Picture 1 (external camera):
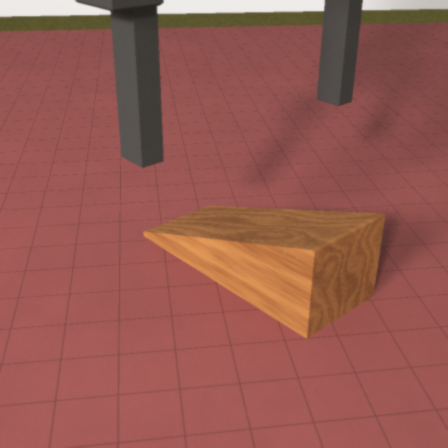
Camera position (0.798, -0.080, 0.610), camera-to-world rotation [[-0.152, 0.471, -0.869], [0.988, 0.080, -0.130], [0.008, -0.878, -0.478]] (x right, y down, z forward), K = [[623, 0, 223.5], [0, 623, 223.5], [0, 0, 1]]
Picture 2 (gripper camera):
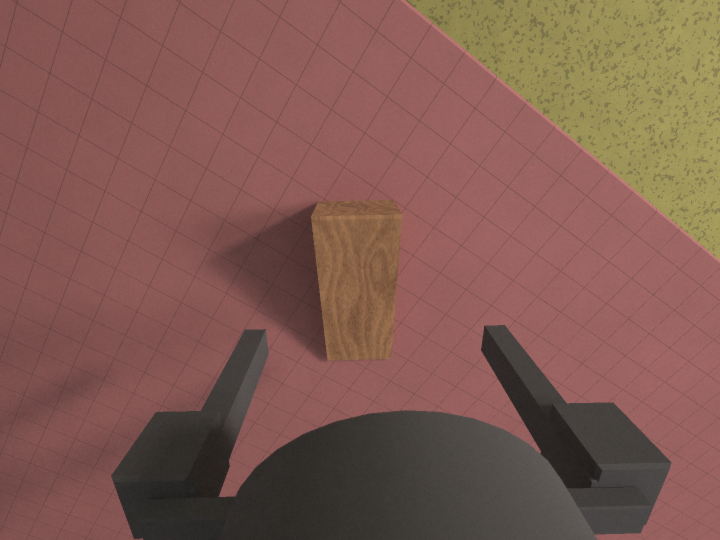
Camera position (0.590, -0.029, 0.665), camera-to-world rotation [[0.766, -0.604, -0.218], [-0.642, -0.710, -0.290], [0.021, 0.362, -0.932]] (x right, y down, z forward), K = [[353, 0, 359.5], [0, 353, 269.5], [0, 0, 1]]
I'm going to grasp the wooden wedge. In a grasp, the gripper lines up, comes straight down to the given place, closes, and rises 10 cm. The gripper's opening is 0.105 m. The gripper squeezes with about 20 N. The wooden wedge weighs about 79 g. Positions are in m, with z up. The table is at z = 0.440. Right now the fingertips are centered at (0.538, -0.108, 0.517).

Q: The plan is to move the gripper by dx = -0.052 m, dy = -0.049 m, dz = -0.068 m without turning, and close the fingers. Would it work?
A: No

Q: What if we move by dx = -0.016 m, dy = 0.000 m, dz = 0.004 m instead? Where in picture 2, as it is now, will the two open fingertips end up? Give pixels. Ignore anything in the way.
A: (241, 365) and (457, 361)

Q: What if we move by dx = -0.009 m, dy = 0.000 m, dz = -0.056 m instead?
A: (276, 301) and (440, 298)
